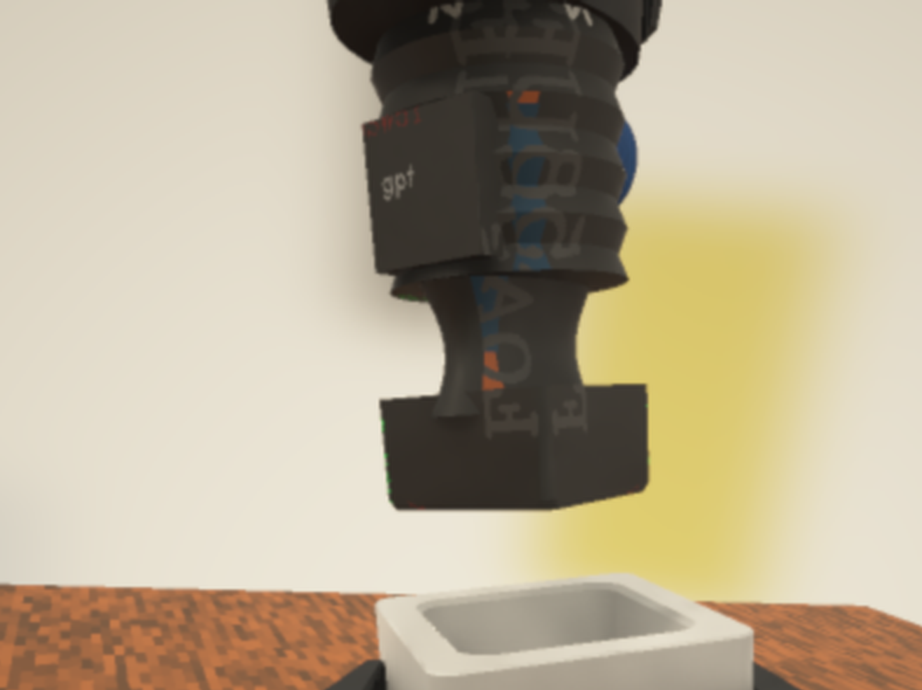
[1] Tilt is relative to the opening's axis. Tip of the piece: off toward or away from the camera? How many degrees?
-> Toward, 2.8°

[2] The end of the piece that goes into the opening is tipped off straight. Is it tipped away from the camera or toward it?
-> toward

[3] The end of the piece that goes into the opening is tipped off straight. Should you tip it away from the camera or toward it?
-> away

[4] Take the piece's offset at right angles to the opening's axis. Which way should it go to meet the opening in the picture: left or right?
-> Right

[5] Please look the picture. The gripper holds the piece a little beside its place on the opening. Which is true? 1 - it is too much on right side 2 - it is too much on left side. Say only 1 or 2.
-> 2

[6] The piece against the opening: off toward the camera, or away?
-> away
